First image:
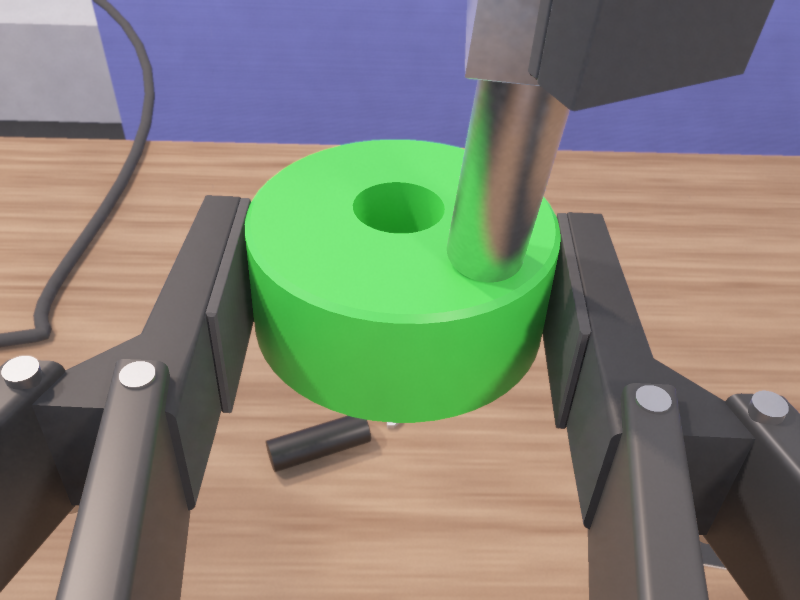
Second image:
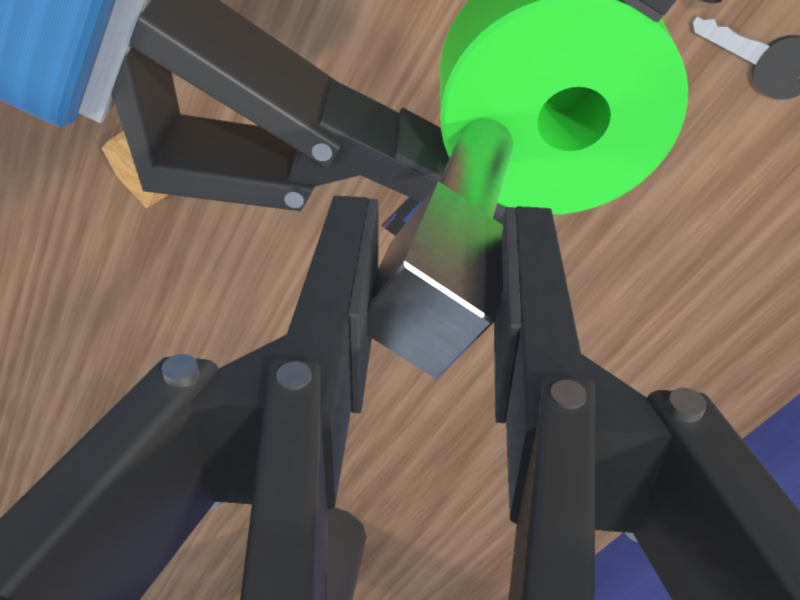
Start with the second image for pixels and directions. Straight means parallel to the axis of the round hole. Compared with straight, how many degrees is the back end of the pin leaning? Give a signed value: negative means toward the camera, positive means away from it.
-7.0°

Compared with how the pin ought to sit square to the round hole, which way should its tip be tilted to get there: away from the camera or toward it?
Toward it

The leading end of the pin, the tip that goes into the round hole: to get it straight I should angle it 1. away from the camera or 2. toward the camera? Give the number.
2

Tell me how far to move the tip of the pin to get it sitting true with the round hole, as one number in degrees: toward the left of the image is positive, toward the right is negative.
11.0°

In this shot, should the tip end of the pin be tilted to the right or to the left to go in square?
It should be tilted to the left.

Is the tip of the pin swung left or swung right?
It's swung right.

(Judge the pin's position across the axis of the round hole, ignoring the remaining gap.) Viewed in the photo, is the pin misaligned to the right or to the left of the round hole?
Left

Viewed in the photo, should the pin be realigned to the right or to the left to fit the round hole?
Right

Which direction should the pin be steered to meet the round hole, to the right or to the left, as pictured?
It should be steered to the right.
